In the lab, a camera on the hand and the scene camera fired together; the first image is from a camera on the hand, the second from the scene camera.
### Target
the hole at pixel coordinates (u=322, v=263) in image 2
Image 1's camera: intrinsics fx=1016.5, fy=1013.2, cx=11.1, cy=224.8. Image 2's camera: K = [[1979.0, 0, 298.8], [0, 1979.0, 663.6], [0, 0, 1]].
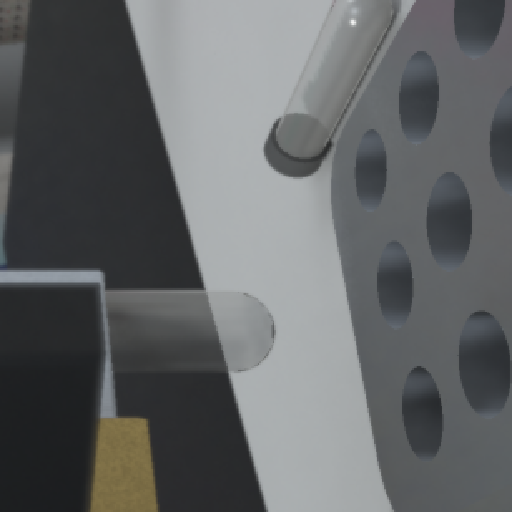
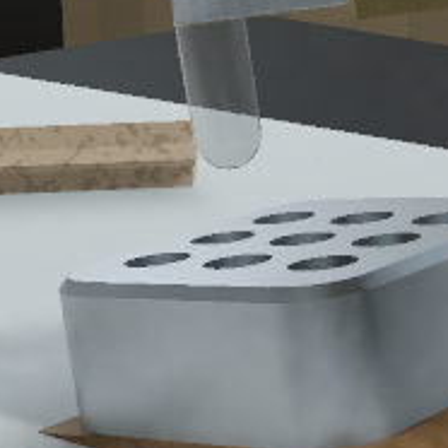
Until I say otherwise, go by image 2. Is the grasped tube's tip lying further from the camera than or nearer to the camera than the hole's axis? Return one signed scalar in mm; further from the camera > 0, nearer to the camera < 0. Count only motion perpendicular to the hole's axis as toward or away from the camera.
4.8
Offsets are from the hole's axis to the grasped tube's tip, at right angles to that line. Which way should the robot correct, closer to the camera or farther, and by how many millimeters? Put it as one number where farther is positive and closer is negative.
-4.8 mm
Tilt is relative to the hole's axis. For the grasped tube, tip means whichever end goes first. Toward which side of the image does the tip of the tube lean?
Right
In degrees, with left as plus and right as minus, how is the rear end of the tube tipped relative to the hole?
+2°
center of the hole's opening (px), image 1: (421, 413)
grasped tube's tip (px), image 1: (273, 331)
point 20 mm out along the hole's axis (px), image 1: (259, 414)
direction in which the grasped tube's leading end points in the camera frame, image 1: [1.00, 0.00, 0.00]
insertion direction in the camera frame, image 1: [1.00, 0.00, 0.03]
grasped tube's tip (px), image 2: (232, 168)
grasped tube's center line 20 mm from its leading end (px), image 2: (212, 35)
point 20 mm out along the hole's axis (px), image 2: (307, 133)
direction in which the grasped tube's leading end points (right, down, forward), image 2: [0.15, 0.91, 0.38]
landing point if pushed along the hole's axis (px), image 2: (245, 267)
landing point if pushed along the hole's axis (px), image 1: (390, 330)
